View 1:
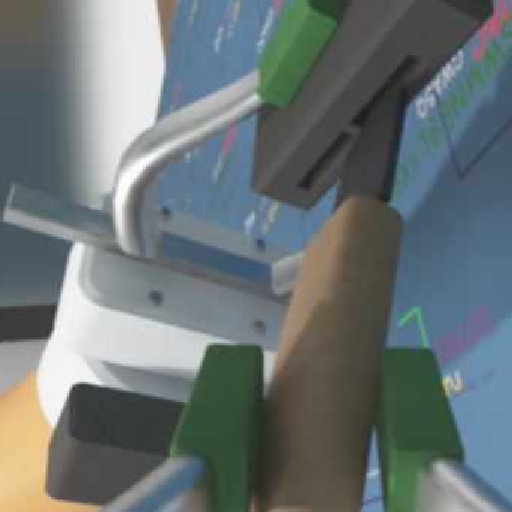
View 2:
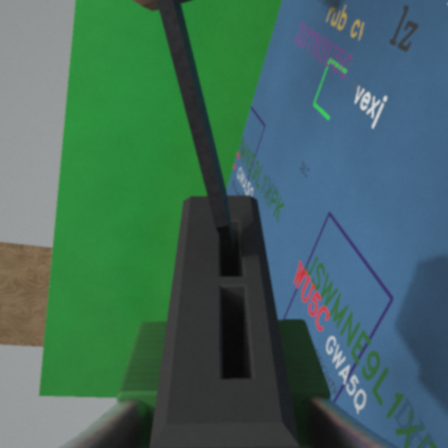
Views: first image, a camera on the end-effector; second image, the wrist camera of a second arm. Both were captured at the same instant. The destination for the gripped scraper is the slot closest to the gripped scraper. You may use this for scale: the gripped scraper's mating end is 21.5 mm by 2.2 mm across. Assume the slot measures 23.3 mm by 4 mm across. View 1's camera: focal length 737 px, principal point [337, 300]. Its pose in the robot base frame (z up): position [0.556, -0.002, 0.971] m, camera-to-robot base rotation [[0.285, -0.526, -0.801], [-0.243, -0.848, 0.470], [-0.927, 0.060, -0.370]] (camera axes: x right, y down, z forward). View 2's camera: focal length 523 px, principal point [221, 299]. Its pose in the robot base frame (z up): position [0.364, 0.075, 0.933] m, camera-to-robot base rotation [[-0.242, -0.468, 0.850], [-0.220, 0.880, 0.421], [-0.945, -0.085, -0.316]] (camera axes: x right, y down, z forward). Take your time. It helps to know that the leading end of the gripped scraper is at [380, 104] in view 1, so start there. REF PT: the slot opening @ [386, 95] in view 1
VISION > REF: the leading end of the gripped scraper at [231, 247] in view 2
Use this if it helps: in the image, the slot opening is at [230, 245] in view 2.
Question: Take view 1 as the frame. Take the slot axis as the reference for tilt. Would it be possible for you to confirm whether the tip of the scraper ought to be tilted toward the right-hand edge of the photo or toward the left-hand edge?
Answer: It ought to be tilted toward the left-hand edge.
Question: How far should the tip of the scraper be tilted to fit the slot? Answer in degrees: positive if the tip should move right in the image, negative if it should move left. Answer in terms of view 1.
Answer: -6.9°
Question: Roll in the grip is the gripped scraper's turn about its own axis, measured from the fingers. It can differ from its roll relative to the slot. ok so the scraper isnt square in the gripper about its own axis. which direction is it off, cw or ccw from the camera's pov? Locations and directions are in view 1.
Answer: cw
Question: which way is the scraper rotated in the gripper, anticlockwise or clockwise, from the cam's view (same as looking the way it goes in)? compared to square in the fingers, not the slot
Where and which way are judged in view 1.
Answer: clockwise
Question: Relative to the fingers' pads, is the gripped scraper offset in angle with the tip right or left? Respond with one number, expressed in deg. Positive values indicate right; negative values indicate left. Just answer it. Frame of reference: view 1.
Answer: 8.9
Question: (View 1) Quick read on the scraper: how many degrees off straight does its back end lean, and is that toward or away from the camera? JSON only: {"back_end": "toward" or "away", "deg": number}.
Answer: {"back_end": "toward", "deg": 12.7}
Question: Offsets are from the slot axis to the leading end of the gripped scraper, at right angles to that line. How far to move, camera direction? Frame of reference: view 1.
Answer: 1.9 mm toward the camera.
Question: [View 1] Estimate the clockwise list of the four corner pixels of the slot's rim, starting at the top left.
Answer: [409, 55], [425, 63], [365, 130], [350, 123]
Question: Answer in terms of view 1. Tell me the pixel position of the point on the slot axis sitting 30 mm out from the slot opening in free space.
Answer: [387, 206]
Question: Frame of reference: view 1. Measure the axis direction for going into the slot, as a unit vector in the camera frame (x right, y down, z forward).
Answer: [0.02, -0.87, 0.49]
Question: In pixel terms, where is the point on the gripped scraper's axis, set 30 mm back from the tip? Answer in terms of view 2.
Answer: [190, 81]
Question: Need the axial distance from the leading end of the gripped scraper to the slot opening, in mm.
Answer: 0.7 mm
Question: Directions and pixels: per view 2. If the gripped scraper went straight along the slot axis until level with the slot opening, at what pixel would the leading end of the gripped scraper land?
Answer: [231, 250]
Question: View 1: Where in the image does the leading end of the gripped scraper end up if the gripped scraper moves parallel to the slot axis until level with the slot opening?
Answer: [380, 101]
